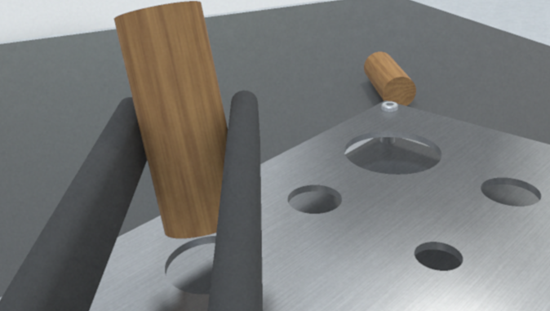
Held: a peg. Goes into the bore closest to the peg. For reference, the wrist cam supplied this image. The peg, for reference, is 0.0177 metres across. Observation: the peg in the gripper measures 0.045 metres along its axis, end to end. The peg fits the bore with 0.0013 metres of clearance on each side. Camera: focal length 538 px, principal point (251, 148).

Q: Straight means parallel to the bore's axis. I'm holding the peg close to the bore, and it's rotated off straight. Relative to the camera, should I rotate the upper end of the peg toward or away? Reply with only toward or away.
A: toward

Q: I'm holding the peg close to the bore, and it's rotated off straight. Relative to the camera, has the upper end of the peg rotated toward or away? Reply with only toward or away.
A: away

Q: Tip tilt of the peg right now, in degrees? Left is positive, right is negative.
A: -5°

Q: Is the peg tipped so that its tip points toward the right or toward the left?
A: Its tip points toward the right.

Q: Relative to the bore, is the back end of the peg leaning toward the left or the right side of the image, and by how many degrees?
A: Toward the left side, 5 degrees
